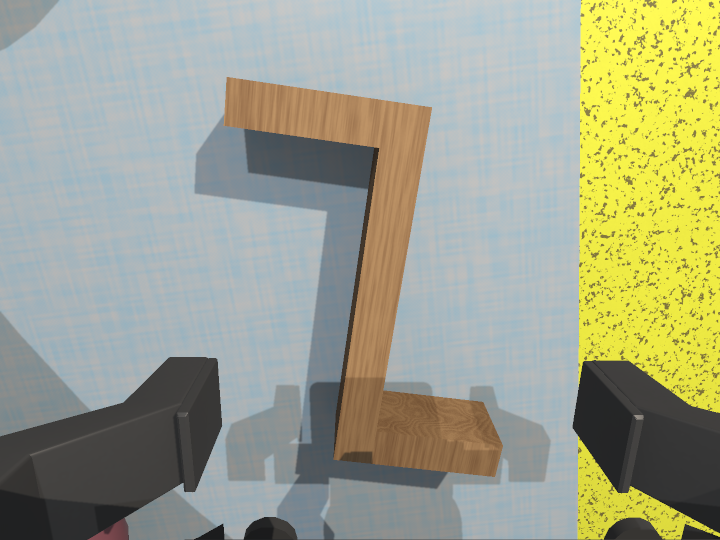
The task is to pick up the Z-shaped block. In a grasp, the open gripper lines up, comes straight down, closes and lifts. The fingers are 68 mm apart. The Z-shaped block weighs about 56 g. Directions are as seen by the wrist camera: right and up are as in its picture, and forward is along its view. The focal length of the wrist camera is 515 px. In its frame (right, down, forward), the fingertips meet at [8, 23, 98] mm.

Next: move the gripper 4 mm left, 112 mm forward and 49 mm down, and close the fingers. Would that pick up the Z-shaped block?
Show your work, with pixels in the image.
Open fingertips: [285, 446] and [452, 447]
Their height above the table: 13 mm
Way in: a finger hits the Z-shaped block at [466, 459].
Answer: No.

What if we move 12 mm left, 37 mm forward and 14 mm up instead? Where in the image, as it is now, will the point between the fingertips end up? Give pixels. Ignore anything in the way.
[342, 305]

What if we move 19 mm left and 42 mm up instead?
[301, 170]

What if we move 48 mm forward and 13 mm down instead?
[386, 397]

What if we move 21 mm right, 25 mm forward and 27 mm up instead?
[479, 257]

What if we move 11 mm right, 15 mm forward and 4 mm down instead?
[443, 393]

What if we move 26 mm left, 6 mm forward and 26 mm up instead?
[269, 260]

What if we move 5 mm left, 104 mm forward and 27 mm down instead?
[365, 398]
